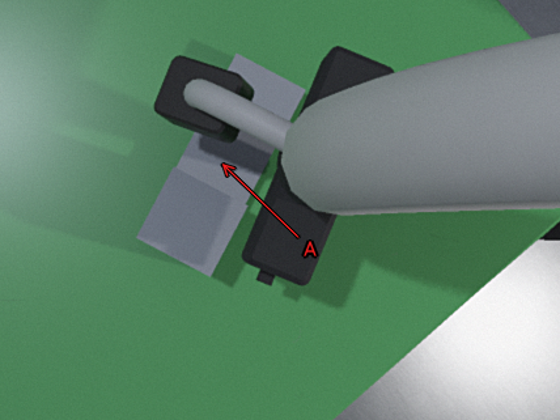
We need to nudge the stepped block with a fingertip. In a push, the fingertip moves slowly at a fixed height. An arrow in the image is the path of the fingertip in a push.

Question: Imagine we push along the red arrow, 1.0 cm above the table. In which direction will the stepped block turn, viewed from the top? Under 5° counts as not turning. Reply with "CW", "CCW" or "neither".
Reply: CCW
